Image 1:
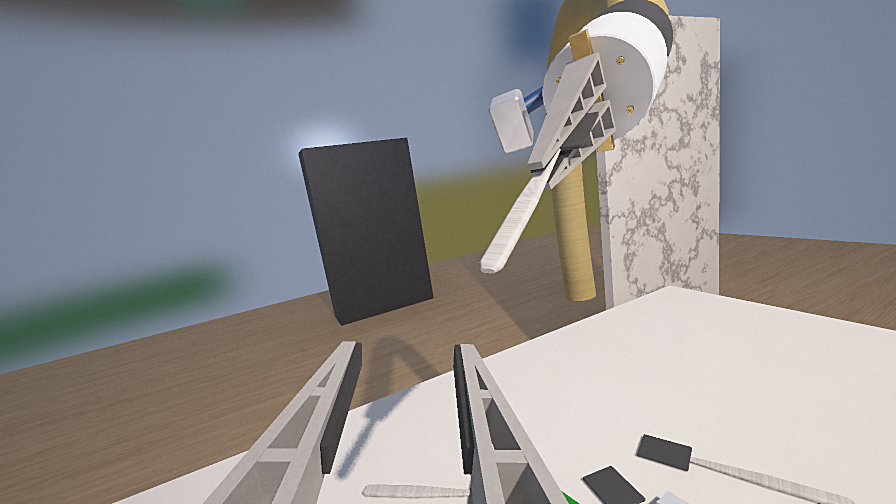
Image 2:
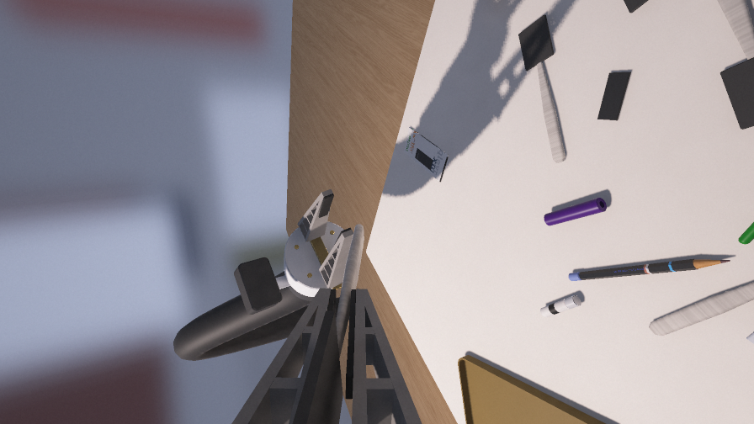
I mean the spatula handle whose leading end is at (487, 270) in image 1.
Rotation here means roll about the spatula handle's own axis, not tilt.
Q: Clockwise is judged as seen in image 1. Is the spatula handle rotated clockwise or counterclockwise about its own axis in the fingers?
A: Clockwise
